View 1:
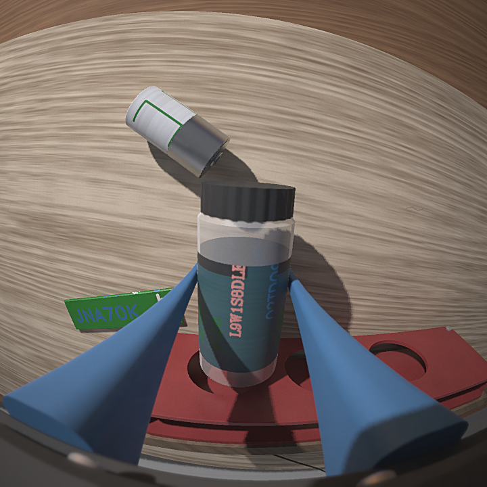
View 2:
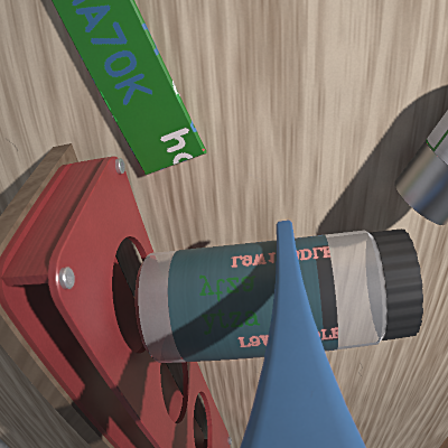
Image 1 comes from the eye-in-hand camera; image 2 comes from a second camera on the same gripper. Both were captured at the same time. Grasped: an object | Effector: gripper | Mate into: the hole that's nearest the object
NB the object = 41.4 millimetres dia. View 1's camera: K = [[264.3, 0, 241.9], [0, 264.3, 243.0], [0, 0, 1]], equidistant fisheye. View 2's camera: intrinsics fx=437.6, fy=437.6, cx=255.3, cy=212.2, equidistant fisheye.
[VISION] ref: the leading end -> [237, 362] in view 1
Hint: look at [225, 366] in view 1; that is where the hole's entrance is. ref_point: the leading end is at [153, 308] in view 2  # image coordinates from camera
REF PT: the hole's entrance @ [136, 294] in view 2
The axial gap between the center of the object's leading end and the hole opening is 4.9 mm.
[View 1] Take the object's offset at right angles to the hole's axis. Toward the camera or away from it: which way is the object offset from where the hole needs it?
Toward
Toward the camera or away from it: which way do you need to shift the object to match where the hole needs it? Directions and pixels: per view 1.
Away
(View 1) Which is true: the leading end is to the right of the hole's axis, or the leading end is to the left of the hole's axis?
right
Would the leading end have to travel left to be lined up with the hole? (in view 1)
yes
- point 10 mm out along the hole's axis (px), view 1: [226, 353]
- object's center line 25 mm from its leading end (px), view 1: [240, 326]
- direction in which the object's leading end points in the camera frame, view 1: [-0.05, 0.96, 0.28]
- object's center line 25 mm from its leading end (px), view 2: [218, 303]
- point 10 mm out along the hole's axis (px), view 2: [161, 292]
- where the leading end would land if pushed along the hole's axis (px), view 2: [141, 308]
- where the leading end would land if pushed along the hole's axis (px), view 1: [237, 368]
